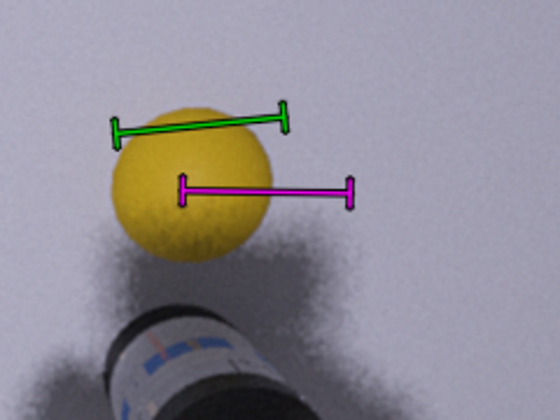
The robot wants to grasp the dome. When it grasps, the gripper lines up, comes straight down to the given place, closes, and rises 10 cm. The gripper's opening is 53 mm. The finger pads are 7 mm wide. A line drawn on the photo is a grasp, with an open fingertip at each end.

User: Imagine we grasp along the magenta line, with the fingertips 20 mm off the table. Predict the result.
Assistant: A finger hits the dome on the way in.
